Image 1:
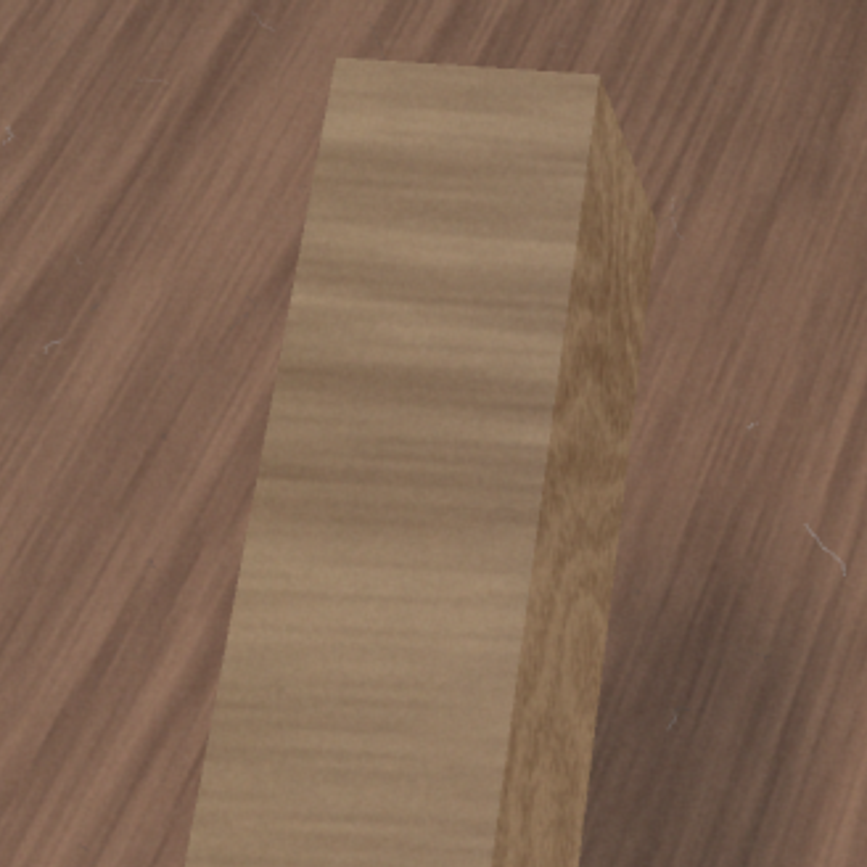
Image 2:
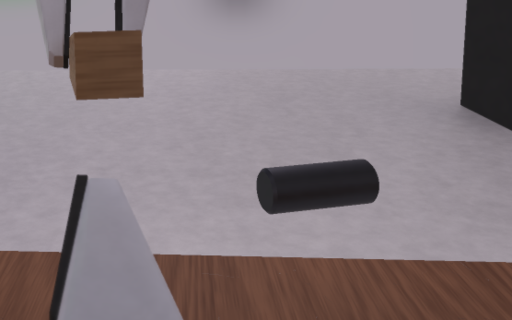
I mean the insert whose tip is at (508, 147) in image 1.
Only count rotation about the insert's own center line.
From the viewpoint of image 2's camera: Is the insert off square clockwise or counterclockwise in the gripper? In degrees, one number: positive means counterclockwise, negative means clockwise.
4
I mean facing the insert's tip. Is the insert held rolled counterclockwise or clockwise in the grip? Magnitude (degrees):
4° counterclockwise
